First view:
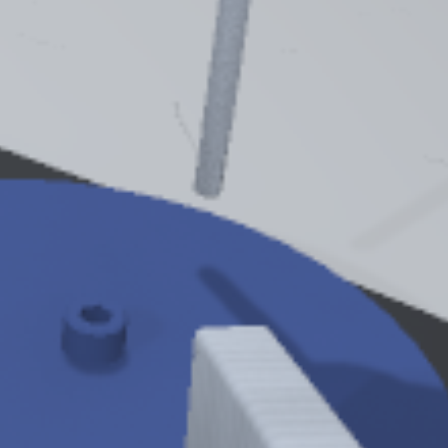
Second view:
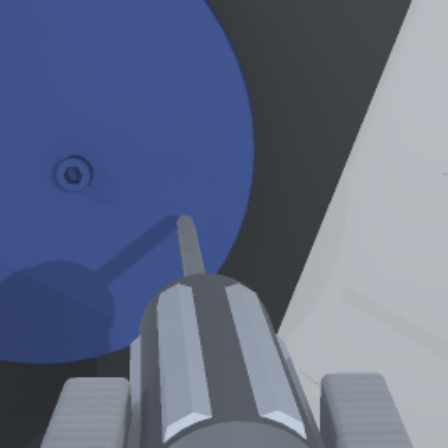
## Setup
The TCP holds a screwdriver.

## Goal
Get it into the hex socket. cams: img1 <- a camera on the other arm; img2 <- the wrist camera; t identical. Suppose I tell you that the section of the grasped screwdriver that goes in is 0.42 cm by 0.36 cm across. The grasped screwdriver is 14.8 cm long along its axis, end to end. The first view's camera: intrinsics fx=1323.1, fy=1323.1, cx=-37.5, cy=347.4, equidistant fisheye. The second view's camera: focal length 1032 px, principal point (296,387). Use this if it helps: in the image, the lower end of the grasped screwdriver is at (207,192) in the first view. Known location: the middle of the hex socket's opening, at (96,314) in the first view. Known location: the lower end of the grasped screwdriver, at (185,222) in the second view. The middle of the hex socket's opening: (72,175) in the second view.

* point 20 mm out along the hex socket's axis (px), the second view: (57,191)
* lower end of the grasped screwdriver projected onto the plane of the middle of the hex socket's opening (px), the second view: (187,217)
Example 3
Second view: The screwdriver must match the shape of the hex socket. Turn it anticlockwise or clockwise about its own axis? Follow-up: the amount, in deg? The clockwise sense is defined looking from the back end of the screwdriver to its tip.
8° anticlockwise
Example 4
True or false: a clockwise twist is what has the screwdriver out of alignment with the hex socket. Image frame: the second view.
True
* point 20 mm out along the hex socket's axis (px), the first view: (109,175)
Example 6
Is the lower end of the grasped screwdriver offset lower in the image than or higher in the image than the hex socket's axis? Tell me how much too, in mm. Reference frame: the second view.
10 mm lower
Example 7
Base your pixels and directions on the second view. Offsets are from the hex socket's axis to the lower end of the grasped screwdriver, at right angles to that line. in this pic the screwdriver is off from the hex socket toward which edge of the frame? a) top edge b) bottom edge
b
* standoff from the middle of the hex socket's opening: 6 mm
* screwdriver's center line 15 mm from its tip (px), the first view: (221,92)
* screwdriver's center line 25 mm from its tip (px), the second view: (189,247)
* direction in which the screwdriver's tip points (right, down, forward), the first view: [-0.06, 0.87, 0.49]
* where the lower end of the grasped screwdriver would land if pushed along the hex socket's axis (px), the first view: (202,227)
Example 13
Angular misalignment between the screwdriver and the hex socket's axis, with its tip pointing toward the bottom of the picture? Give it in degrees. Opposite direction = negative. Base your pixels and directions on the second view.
0
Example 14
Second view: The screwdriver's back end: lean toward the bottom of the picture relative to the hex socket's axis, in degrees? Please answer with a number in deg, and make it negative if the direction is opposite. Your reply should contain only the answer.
0
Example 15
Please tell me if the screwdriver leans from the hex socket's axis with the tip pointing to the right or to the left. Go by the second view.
left
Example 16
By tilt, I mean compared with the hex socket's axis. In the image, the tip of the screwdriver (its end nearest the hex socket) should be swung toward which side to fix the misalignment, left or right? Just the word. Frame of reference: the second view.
right
